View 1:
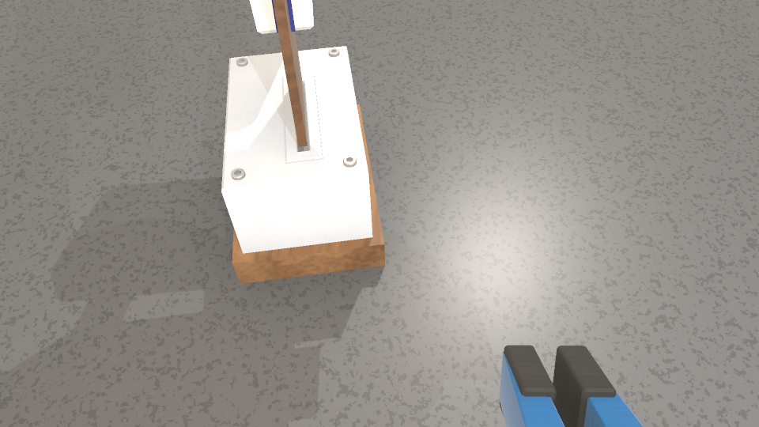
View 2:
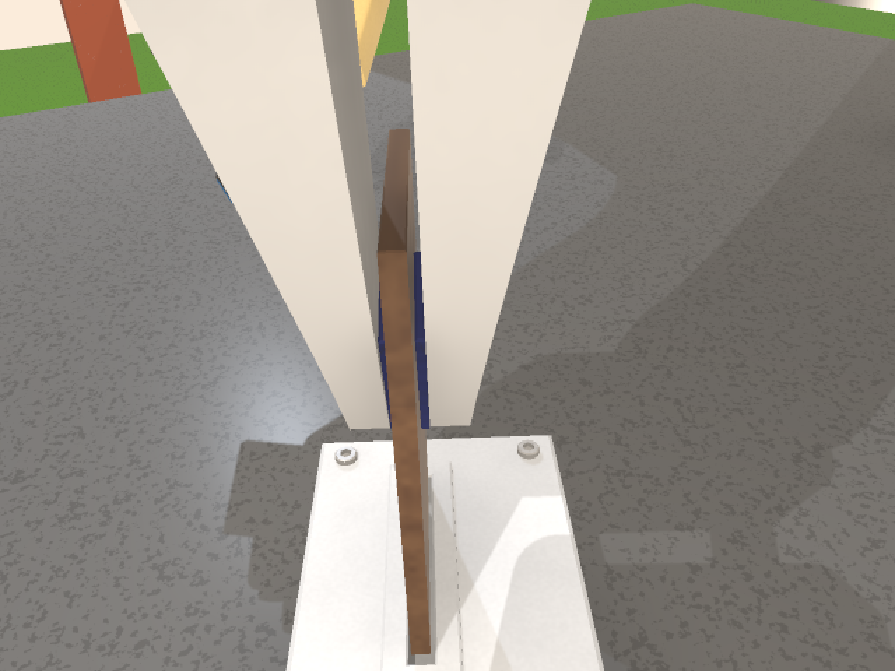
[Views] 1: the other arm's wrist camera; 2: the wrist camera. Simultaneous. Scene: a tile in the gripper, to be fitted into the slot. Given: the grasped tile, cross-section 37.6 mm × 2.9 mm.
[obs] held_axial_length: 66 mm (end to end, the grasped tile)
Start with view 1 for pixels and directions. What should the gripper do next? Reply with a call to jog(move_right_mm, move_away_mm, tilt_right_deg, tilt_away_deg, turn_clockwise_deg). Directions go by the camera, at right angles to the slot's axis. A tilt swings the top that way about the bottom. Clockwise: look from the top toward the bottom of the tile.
jog(0.0, 0.0, 0, 0, 0)
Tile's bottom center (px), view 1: (300, 111)
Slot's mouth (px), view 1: (300, 113)
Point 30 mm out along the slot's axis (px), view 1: (288, 39)
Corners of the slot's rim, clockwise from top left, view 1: (293, 81), (303, 80), (309, 149), (297, 151)
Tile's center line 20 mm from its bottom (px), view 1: (292, 62)
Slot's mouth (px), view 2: (420, 557)
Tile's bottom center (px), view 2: (420, 553)
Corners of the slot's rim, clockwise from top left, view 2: (410, 477), (430, 476), (434, 662), (407, 663)
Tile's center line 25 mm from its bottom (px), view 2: (413, 441)
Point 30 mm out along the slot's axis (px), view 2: (413, 421)
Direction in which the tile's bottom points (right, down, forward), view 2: [0.02, 0.83, 0.55]
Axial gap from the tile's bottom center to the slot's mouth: 1 mm
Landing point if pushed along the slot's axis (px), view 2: (420, 557)
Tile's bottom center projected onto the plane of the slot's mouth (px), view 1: (300, 113)
